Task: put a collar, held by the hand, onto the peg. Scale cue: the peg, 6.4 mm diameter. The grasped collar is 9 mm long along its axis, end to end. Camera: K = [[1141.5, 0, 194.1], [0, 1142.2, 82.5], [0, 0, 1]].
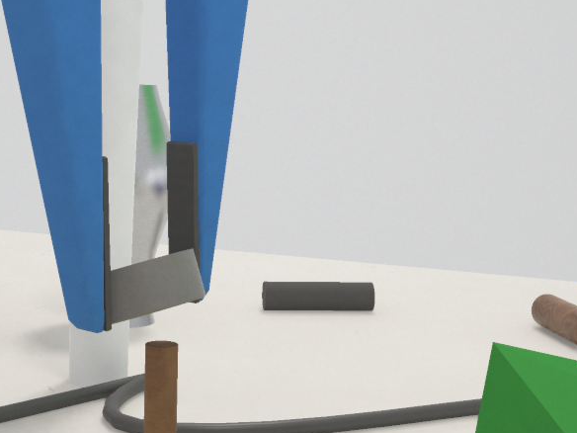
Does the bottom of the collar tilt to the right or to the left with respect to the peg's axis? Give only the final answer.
right
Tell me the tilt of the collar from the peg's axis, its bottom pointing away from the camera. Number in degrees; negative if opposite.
-10
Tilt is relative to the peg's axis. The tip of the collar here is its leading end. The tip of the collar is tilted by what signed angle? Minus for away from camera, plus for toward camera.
+10°
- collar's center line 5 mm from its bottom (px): (140, 287)
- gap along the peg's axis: 7 mm
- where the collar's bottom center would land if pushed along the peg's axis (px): (146, 350)
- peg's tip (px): (161, 344)
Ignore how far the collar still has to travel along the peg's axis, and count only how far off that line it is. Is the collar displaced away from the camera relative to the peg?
No
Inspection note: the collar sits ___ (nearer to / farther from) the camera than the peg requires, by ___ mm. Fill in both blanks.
Nearer to, 6 mm
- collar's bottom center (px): (147, 313)
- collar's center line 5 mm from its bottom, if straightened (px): (147, 286)
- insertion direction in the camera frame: [-0.02, 1.00, -0.01]
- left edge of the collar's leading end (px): (88, 330)
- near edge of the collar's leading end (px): (143, 315)
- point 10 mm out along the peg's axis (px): (162, 292)
